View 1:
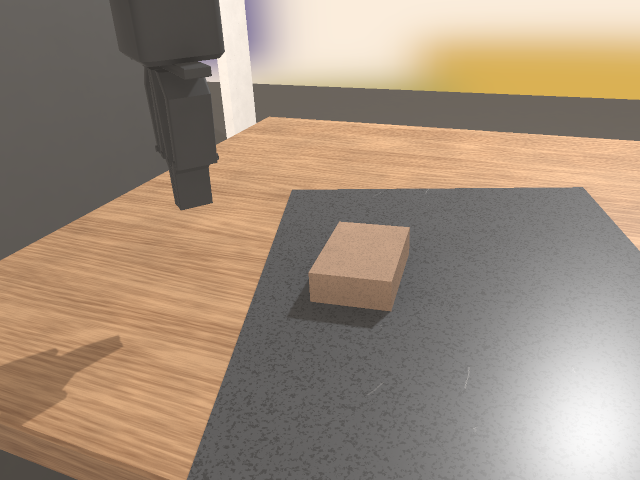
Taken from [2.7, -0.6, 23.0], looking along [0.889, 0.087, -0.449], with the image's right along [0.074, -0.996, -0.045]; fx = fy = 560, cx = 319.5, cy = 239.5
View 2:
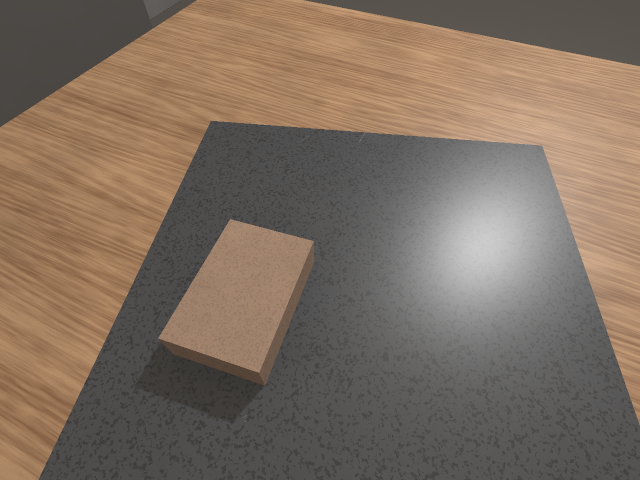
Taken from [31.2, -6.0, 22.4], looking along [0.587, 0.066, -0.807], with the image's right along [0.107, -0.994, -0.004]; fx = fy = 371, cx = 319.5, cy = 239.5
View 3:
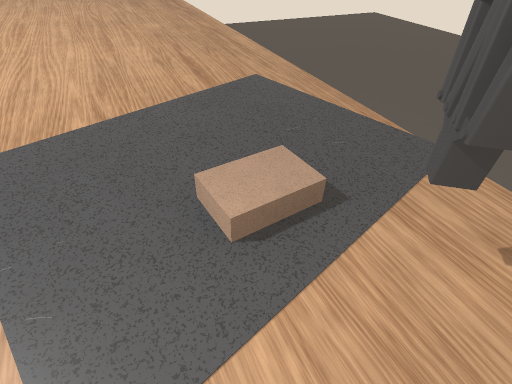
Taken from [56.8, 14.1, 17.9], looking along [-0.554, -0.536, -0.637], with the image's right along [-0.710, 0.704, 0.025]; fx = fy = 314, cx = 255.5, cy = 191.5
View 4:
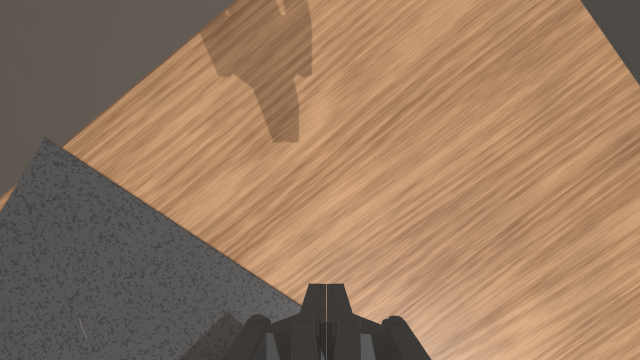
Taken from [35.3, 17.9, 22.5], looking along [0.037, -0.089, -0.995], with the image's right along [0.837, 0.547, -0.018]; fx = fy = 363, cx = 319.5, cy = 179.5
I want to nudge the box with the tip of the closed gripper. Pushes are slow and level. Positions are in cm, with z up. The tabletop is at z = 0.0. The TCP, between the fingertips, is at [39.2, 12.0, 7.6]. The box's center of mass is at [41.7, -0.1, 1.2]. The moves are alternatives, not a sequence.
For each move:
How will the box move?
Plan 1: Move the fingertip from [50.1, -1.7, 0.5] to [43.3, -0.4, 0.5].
It slides along with almost no turn.
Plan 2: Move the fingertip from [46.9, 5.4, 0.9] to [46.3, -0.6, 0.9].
It slides, and turns clockwise by about 35° (seen from above).
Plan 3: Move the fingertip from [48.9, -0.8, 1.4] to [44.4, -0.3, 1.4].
It slides along with almost no turn.
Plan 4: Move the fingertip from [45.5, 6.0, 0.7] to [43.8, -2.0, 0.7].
It slides, and turns clockwise by about 55° (seen from above).
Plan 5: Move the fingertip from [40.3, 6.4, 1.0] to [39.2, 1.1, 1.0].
It slides, and turns counterclockwise by about 35° (seen from above).
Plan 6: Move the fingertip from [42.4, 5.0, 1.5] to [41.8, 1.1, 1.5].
It slides along with almost no turn.
